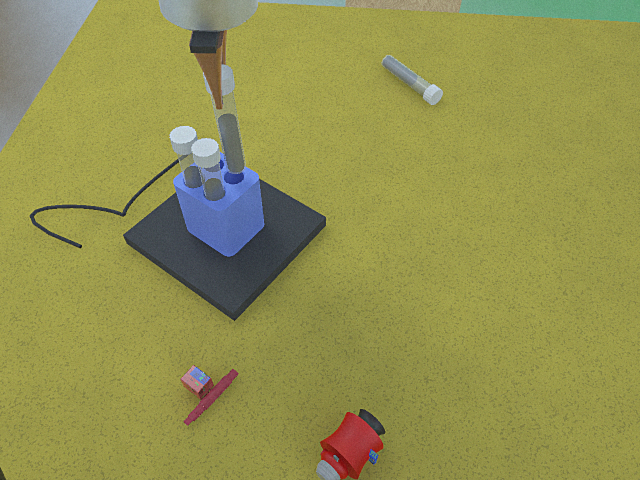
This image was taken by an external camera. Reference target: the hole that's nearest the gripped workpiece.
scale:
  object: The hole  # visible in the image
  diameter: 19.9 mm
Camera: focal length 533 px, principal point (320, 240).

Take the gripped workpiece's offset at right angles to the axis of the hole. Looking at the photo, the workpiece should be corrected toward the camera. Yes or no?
No
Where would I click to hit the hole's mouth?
(233, 176)
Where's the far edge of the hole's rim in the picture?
(232, 168)
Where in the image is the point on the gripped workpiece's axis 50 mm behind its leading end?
(228, 125)
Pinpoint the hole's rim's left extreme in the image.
(223, 177)
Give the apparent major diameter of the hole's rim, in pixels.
20 px
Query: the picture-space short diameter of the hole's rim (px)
14 px
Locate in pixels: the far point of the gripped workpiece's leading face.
(235, 161)
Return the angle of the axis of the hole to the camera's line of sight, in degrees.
45°
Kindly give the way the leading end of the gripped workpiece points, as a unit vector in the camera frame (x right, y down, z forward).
[0.02, 0.62, 0.78]
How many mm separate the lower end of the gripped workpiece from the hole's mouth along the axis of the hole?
17 mm
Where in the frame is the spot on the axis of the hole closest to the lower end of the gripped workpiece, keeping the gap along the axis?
(231, 163)
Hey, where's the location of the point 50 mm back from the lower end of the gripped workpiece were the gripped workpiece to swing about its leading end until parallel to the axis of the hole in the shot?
(229, 126)
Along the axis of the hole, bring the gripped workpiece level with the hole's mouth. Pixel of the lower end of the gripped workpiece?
(238, 180)
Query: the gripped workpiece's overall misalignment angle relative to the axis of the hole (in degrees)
2°
